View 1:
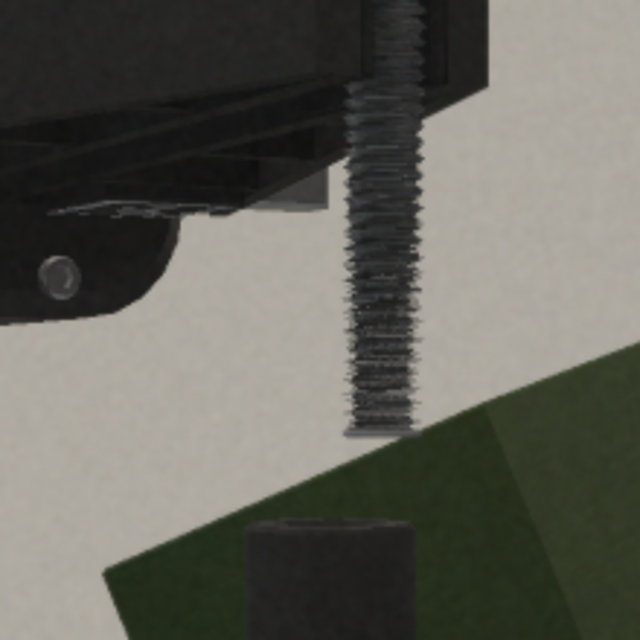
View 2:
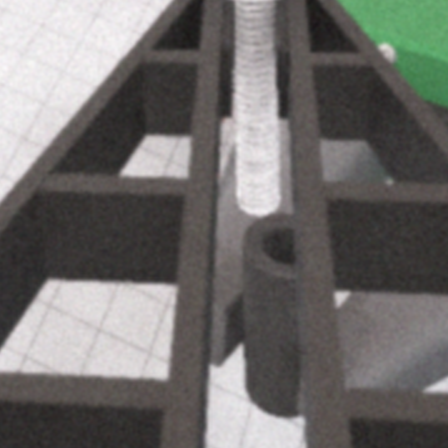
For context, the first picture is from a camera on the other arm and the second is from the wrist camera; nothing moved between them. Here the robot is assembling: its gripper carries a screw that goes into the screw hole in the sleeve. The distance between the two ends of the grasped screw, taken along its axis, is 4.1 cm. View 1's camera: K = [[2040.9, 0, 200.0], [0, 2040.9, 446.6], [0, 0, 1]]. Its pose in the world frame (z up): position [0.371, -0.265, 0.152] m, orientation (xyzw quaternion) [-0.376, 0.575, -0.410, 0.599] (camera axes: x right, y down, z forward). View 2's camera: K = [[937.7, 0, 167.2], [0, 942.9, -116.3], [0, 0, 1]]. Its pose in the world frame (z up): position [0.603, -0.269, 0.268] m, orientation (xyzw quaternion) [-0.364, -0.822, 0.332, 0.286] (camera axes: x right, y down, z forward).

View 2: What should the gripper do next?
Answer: Shift the screw 4 mm to the right and 1 mm toward the viewer. Then guide it straight in.
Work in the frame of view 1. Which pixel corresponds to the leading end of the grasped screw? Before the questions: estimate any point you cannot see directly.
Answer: [381, 437]
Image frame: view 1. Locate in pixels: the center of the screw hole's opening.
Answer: [329, 523]
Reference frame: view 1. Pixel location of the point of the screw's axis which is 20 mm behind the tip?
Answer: [383, 162]
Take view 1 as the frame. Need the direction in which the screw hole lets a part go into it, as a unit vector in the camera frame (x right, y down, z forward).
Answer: [0.01, 1.00, 0.02]
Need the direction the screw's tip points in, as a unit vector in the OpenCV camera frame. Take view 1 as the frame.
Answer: [-0.01, 1.00, 0.01]
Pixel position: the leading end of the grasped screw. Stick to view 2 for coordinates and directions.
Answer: [258, 201]
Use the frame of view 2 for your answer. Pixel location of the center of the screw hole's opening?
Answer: [285, 241]
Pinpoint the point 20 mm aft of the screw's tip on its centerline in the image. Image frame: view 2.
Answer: [256, 82]
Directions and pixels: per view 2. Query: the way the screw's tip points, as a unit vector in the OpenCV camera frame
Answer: [0.05, 0.92, 0.39]
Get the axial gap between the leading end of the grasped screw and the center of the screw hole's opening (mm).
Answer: 6 mm
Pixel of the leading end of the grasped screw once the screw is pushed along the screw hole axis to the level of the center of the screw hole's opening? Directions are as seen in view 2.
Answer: [258, 235]
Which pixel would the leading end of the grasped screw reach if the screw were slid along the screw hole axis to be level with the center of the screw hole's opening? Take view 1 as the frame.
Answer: [382, 522]
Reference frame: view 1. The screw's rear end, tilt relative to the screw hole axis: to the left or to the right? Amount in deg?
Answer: Right, 1°
